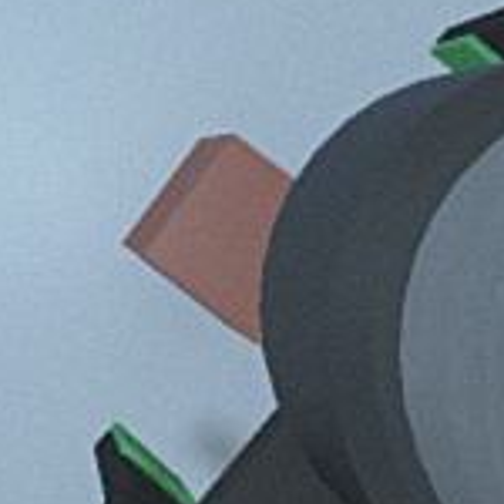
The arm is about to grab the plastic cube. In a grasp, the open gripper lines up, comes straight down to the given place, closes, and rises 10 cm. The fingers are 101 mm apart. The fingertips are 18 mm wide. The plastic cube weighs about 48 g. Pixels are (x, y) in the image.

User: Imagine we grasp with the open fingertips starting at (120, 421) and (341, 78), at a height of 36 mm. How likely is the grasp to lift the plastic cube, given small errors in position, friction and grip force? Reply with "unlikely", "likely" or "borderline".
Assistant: borderline
